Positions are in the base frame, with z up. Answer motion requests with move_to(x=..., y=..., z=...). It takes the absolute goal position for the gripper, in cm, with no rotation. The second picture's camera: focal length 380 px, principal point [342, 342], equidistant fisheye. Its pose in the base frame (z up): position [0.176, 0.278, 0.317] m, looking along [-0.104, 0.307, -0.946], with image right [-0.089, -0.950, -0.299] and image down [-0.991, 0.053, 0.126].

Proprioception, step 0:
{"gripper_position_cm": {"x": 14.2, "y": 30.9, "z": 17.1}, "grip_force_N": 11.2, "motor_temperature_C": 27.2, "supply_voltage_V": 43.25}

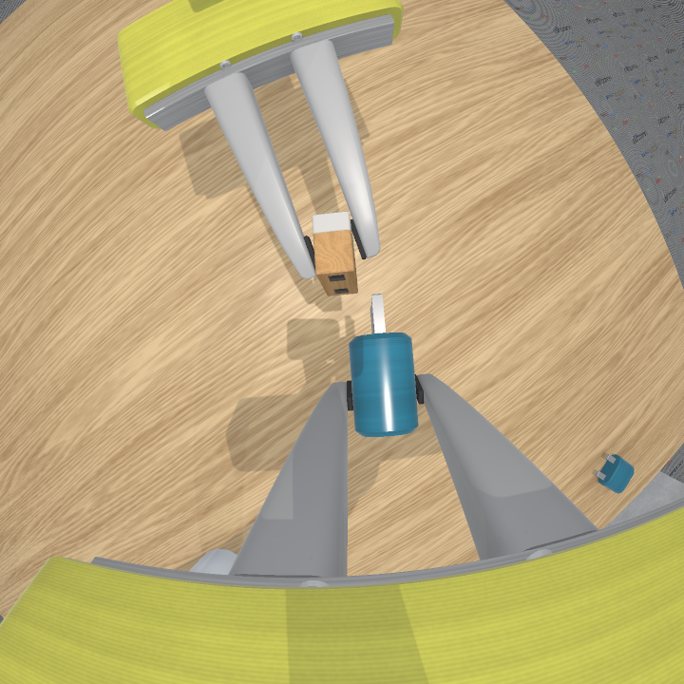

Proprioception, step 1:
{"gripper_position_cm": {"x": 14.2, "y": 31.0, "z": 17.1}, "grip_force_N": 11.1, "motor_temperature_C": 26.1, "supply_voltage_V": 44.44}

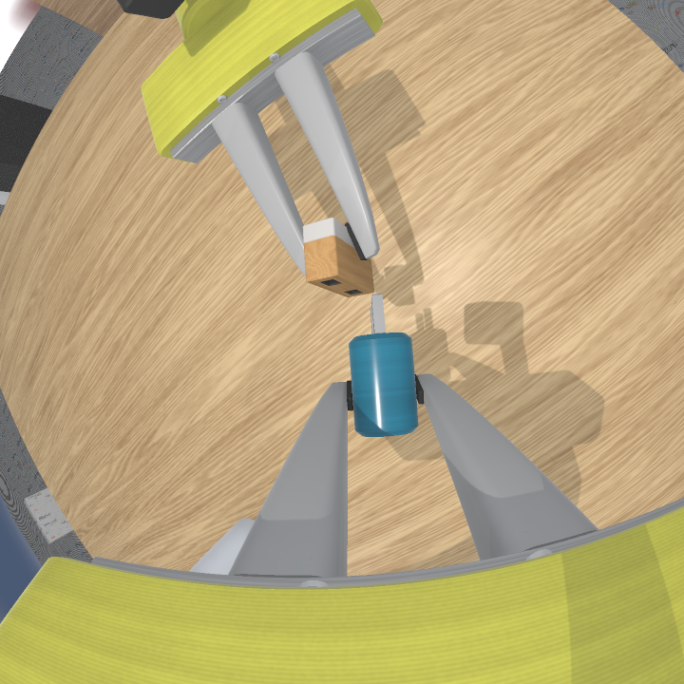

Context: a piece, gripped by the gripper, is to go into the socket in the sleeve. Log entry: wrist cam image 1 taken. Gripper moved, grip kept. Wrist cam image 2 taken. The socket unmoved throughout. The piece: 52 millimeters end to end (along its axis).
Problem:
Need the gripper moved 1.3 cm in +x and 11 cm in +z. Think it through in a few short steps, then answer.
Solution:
Now at {"x": 14.2, "y": 31.0, "z": 17.1}
Move by {"x": 1.3, "y": 0.0, "z": 11.0}
x: 14.2 + 1.3 = 15.5
y: 31.0 + 0.0 = 31.0
z: 17.1 + 11.0 = 28.1
So: move_to(x=15.5, y=31.0, z=28.1)

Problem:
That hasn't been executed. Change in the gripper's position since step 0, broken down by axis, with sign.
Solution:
{"x": 0.0, "y": 0.1, "z": 0.0}
